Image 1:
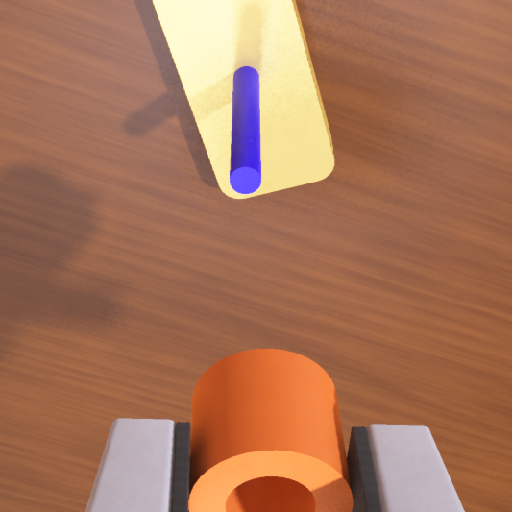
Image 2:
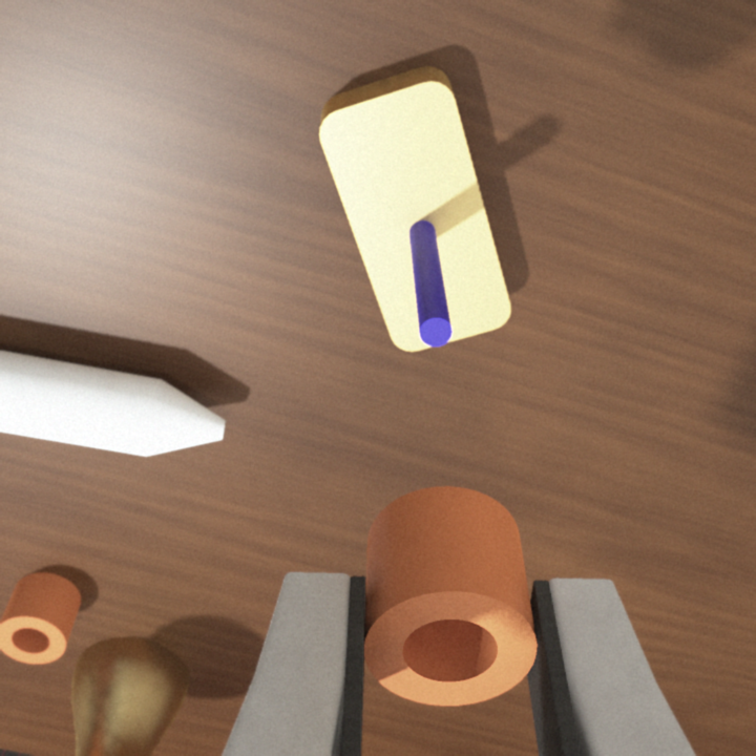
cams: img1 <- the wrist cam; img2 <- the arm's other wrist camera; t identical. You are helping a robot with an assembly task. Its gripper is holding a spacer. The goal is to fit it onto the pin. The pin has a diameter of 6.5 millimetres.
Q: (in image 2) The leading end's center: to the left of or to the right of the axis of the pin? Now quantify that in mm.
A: left, 3 mm

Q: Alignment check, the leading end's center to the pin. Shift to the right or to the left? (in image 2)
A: right

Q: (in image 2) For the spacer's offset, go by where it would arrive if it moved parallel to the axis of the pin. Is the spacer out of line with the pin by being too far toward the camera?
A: Yes

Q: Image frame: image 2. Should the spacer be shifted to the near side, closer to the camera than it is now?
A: No

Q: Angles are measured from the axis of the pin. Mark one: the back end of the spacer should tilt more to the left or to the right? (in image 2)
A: right

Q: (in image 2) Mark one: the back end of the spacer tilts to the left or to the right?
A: left
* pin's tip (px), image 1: (245, 180)
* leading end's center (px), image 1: (264, 401)
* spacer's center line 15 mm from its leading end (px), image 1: (269, 482)
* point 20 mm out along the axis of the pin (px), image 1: (244, 238)
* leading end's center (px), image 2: (443, 542)
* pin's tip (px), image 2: (435, 332)
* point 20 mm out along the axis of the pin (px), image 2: (443, 389)
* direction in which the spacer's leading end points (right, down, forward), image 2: [0.01, -0.56, 0.83]
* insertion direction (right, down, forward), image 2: [-0.02, -0.54, 0.84]
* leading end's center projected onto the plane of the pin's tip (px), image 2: (420, 329)
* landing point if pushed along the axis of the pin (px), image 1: (260, 184)

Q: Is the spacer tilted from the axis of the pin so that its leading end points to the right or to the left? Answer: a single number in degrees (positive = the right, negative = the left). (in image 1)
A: -2
